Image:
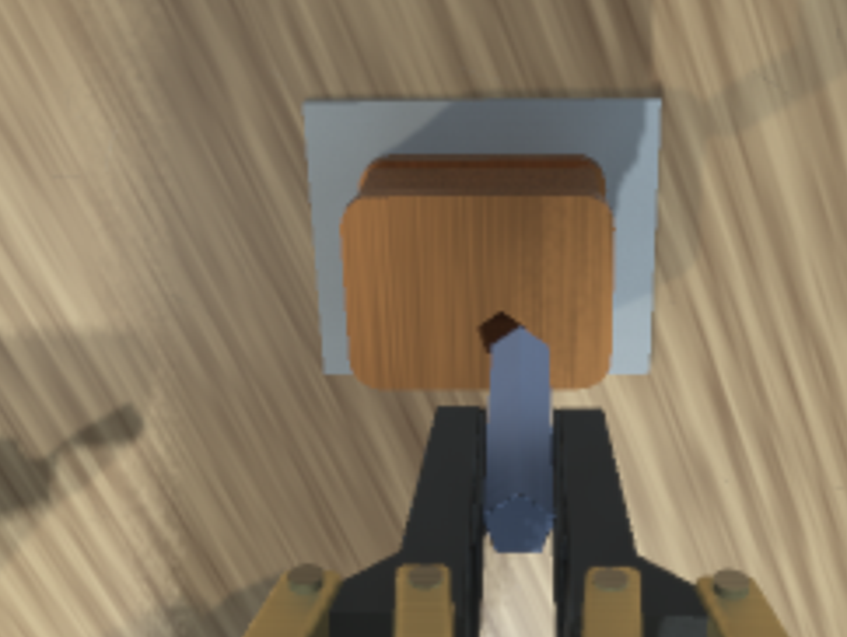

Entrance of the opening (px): (501, 334)
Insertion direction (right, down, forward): [0.02, -0.40, 0.92]
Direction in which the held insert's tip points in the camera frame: [0.02, -0.40, 0.92]
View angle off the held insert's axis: 24°
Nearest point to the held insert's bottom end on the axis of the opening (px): (498, 409)
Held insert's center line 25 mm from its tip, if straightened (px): (519, 407)
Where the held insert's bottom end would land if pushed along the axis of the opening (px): (521, 284)
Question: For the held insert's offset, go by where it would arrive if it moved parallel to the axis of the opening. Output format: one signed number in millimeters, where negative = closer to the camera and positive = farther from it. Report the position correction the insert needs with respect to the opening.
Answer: 13
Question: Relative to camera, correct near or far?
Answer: Far
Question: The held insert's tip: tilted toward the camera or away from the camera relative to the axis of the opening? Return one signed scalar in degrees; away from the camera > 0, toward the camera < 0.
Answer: 0
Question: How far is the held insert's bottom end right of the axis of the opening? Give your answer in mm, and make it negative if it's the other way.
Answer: +4
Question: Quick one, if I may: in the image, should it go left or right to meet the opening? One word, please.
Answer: left
